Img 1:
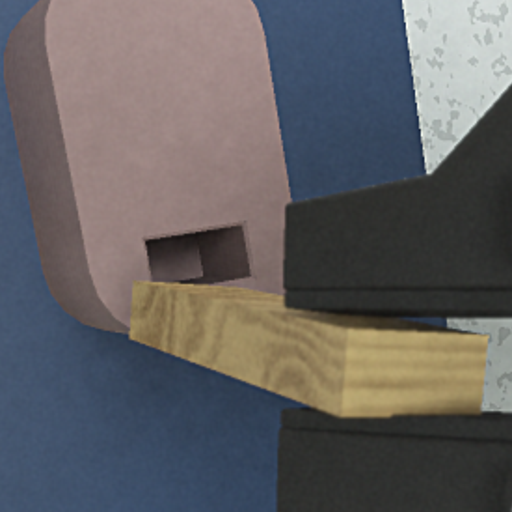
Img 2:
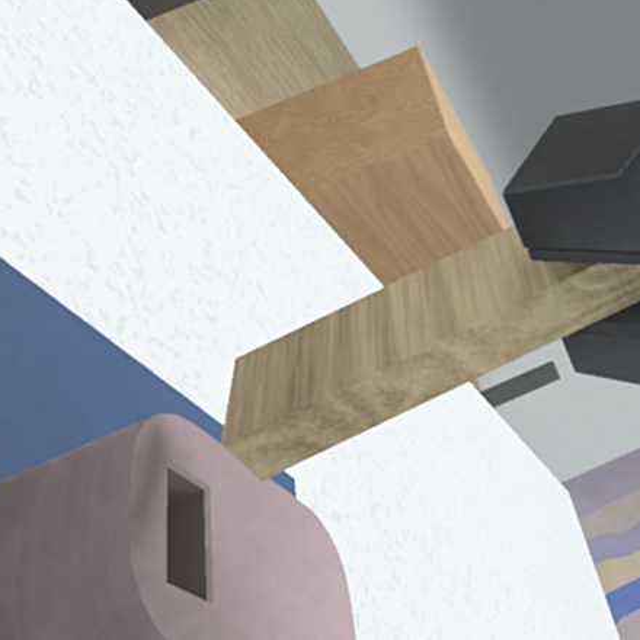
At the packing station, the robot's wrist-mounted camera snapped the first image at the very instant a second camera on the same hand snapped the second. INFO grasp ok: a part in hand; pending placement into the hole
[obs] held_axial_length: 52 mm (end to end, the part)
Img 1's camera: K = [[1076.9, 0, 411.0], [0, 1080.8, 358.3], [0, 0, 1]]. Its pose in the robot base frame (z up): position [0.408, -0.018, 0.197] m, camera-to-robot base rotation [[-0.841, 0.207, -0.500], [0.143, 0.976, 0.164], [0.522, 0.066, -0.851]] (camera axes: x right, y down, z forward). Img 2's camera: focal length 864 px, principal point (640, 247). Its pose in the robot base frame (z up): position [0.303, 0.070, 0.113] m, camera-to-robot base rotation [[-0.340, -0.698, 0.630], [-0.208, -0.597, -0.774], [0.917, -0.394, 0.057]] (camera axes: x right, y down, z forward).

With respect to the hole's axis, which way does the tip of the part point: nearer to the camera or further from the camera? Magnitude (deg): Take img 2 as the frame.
3.2° further
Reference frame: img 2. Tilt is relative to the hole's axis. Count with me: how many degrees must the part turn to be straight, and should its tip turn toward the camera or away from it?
3.2 degrees, toward the camera.
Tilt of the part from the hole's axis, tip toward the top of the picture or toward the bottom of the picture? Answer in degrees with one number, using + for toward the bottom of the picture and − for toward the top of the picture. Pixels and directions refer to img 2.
+2.2
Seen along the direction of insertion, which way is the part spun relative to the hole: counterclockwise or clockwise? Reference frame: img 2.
It's spun clockwise.
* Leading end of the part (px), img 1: (185, 312)
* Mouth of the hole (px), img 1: (200, 258)
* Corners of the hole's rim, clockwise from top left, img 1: (145, 240), (243, 224), (252, 276), (155, 294)
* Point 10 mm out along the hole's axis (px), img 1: (229, 257)
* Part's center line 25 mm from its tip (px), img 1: (273, 335)
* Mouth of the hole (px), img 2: (189, 530)
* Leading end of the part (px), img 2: (247, 417)
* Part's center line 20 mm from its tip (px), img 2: (412, 339)
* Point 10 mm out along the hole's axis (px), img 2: (276, 493)
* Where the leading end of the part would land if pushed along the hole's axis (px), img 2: (158, 456)
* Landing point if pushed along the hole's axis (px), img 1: (158, 309)
